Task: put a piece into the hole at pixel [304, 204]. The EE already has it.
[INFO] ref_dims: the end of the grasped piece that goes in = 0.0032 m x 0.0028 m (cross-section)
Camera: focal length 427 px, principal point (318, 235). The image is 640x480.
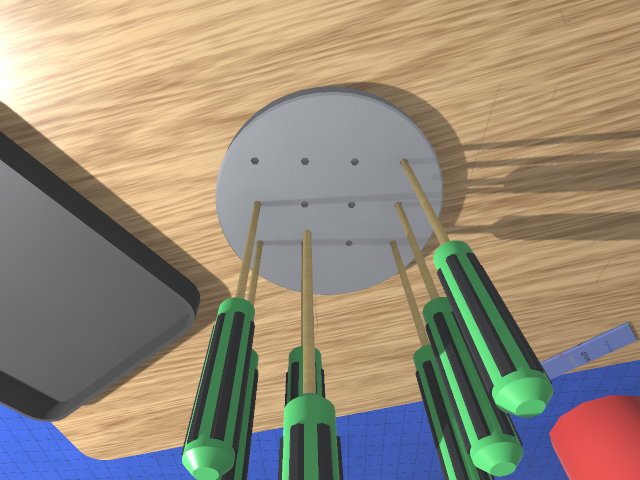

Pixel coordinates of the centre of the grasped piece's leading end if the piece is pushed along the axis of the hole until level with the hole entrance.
(306, 185)
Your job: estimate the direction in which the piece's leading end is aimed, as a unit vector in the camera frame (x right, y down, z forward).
[-0.03, -0.53, 0.84]
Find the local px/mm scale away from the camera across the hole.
1.8
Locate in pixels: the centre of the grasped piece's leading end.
(307, 232)
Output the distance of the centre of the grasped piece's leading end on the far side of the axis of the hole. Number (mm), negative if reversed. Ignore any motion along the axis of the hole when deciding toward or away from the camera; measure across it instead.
-10
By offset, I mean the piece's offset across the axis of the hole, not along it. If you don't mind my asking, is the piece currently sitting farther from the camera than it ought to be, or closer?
closer
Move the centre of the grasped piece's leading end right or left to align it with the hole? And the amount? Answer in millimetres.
Left, 1 mm
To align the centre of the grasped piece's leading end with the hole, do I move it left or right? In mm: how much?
Left, 1 mm
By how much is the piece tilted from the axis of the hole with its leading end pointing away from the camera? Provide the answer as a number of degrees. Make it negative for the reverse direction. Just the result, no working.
0
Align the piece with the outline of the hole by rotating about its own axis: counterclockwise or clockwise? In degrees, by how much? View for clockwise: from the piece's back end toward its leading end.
Can't tell exactly from this view: probably between 21 degrees clockwise and 19 degrees counterclockwise. I'd look again from closer, or from another side.
